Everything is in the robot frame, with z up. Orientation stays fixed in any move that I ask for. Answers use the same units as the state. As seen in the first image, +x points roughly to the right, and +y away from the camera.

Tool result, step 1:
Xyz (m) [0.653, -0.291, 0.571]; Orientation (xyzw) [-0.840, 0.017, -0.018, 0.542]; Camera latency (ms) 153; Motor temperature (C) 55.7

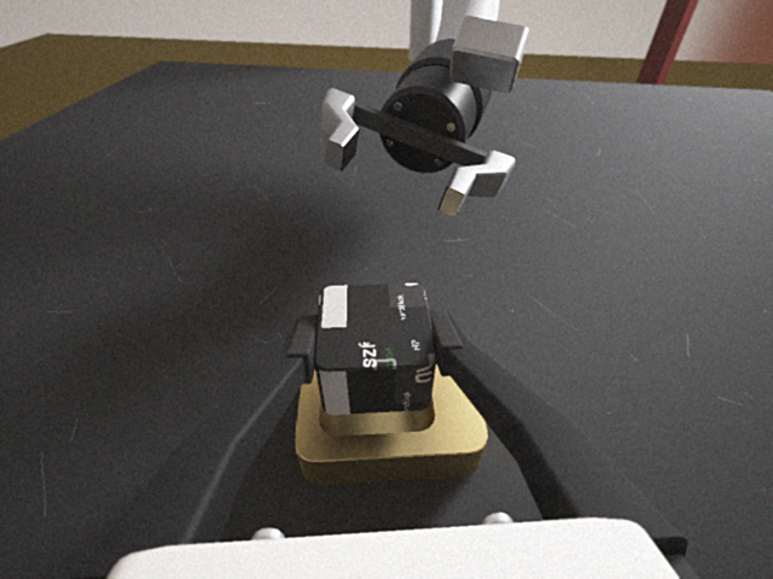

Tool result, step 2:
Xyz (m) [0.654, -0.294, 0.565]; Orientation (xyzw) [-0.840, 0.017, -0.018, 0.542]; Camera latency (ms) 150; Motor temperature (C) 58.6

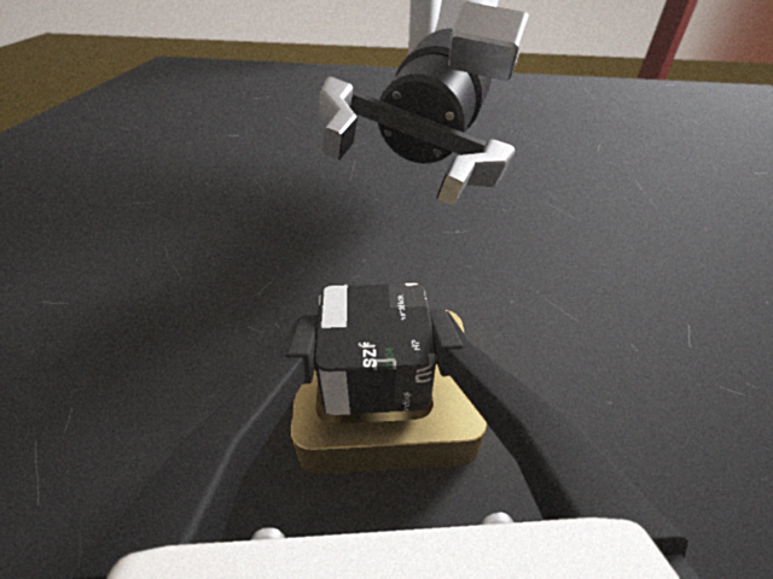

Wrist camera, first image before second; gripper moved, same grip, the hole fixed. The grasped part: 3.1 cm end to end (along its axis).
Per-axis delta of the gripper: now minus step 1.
[0.001, -0.003, -0.006]

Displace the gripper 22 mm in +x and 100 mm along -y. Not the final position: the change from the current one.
[0.022, -0.100, 0.000]

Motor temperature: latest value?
58.6 C
